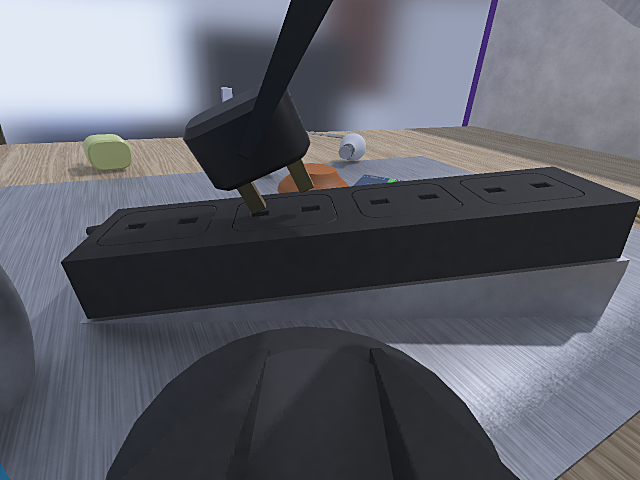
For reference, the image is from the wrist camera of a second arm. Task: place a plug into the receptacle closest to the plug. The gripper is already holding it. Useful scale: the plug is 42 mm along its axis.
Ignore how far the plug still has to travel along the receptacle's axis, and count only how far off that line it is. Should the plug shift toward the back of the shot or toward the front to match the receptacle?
Toward the back
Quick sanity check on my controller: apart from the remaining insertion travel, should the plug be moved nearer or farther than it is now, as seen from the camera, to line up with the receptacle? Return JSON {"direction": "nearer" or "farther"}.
{"direction": "farther"}
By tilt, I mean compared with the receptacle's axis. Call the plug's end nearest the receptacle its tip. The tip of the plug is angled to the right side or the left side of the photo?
It is angled to the right side.
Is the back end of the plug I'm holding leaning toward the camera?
Yes.
